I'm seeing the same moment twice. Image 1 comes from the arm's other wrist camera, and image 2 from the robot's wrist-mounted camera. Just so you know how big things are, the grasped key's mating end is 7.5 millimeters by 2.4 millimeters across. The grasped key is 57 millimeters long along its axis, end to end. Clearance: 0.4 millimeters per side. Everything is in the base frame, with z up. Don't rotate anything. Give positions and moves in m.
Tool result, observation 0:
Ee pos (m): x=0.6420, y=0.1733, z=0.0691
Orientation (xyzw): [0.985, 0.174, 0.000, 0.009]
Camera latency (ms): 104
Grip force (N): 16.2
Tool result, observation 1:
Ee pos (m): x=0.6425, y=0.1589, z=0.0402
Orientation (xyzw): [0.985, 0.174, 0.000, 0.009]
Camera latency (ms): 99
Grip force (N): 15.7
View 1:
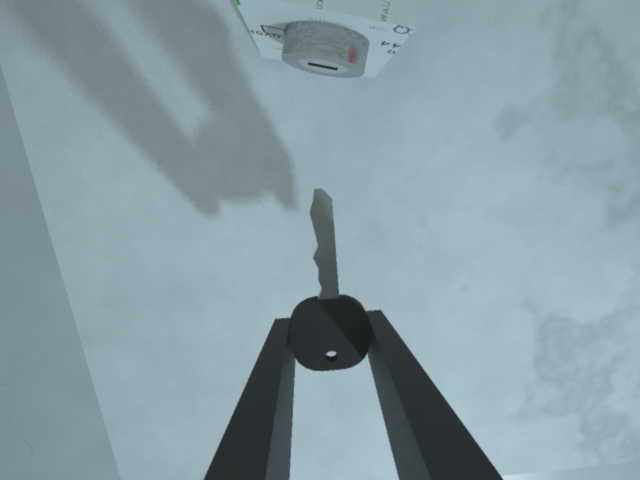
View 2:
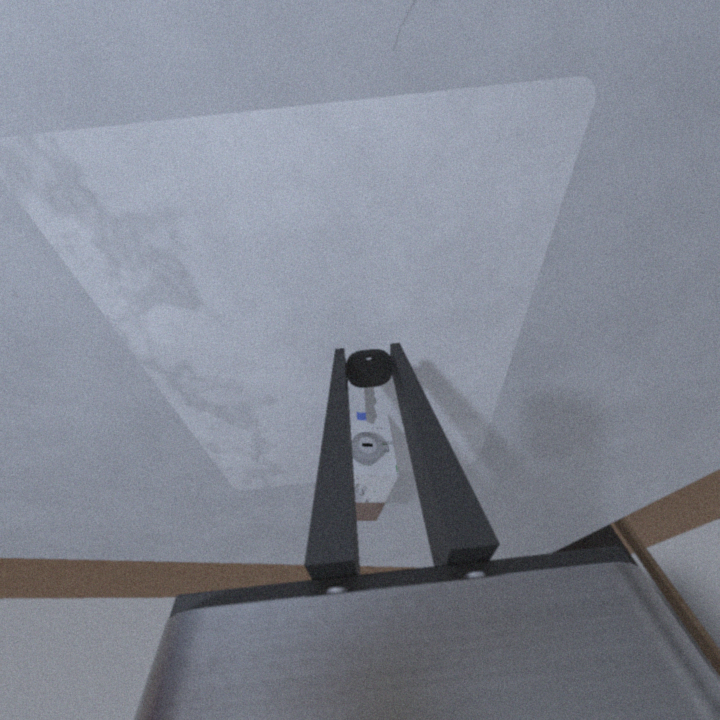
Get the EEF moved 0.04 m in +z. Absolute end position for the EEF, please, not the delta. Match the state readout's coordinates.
x=0.6425, y=0.1589, z=0.0802
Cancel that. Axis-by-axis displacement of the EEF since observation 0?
x=0.0005, y=-0.0144, z=-0.0289
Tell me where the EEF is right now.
x=0.6425, y=0.1589, z=0.0402
